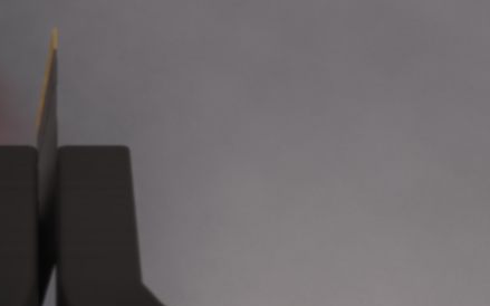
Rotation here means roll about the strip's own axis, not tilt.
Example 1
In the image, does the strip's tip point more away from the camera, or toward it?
Away

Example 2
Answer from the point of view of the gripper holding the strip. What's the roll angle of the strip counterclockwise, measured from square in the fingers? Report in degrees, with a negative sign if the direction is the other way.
-8
